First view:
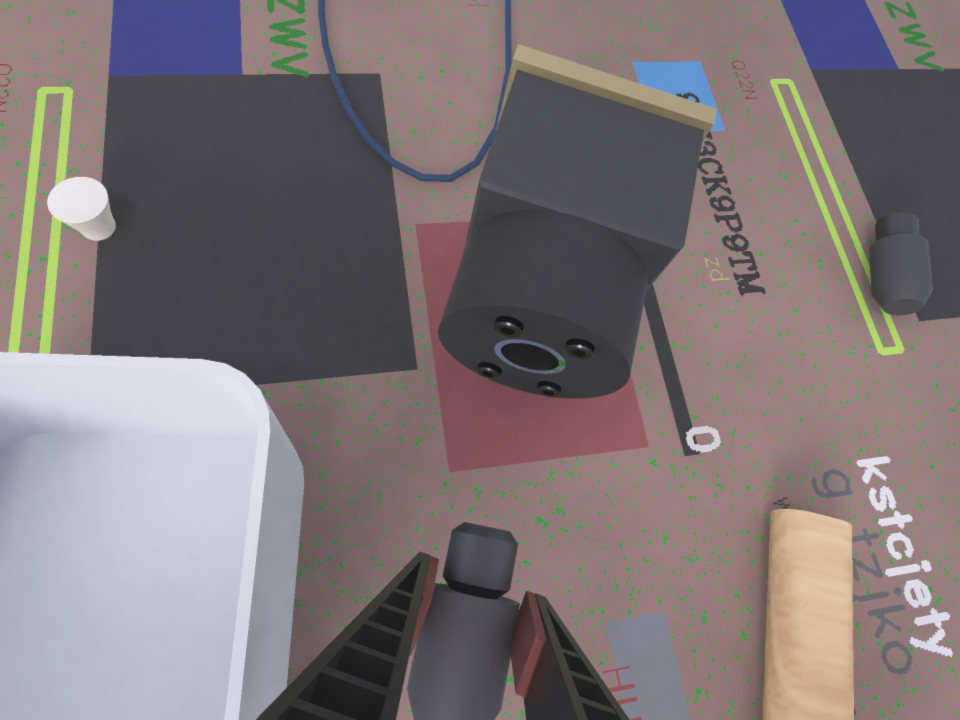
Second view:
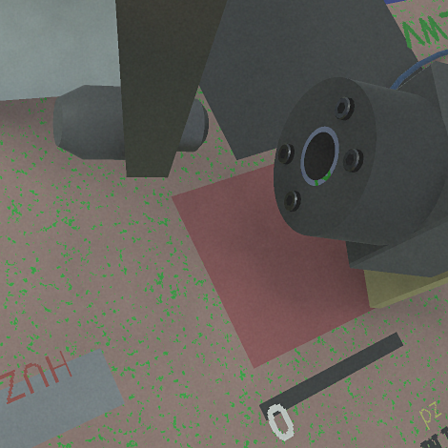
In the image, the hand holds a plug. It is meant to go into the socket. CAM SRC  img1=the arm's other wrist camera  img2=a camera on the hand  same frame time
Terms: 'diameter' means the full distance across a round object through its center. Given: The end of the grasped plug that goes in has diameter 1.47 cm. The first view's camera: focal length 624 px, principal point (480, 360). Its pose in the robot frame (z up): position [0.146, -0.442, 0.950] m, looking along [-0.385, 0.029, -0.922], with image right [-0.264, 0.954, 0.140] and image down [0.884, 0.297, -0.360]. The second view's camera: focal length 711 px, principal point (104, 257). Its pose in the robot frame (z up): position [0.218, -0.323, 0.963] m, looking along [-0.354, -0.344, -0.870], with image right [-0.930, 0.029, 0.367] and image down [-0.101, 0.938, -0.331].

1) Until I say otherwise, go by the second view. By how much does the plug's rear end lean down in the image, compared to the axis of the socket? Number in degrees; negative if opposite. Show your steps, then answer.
Leading end at (201, 125)
30 mm back along its center line: (98, 122)
If it were straight, that would be at (102, 106)
The difference has a component of 16.4 px down in the image
At about 3.79 px/mm, that's 16.4 / 3.79 = 4.3 mm
Its rear end leans asin(4.3 / 30) = 8° that way, so its leading end points up in the image
So: 8
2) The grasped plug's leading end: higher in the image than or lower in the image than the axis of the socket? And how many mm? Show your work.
Leading end at (201, 125), socket at (319, 156)
Gap along the axis ≈ 43.6 mm
Pushed straight in, it lands at (328, 149)
Its miss has a component of 8.3 px up in the image
Scale that way ≈ 3.34 px/mm
Offset = 8.3 / 3.34 = 2.5 mm
So: Higher, 2.5 mm
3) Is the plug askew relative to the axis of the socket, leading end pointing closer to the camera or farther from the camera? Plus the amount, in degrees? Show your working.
Leading end at (201, 125)
30 mm back along its center line: (98, 122)
If it were straight, that would be at (102, 106)
The difference has a component of 2.3 px farther from the camera
At about 1.2 px/mm, that's 2.3 / 1.2 = 1.9 mm
Its rear end leans asin(1.9 / 30) = 4° that way, so its leading end points closer to the camera
So: Closer, 4 degrees
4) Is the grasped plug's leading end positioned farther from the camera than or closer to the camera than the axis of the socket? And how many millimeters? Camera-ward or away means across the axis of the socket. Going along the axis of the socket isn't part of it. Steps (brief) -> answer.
The second view: leading end at (201, 125), socket at (319, 156)
The first view: leading end at (486, 526), socket at (529, 357)
Let g be the gap along the axis, d the offset away from the second view's camera, and s the offset downward in the second view
s ≈ -2.5 mm
In the second view it looks 33.2 mm out along the axis: 0.81 g + 0.59 d = 33.2
In the first view it looks 0.4 mm across the axis (right is positive): -0.65 d + 0.76 s = 0.4
Solving: g = 43.6 mm, d = -3.5 mm
So: Closer, 3.5 mm
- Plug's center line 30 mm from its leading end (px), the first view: (458, 674)
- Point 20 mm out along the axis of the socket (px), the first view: (510, 431)
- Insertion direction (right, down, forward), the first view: [0.26, -0.88, 0.39]
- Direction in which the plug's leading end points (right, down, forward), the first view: [0.20, -0.95, 0.26]
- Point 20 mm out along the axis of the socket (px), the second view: (264, 146)
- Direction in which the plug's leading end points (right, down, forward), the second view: [0.96, -0.02, 0.26]
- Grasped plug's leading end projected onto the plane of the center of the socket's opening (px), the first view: (533, 350)
